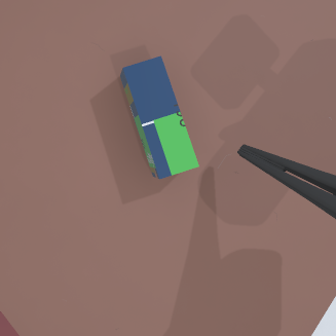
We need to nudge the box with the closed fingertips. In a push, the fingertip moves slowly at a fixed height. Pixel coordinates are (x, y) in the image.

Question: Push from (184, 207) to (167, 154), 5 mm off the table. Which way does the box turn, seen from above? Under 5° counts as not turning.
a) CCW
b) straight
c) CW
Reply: b

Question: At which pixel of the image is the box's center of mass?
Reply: (156, 118)

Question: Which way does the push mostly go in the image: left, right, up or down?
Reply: up
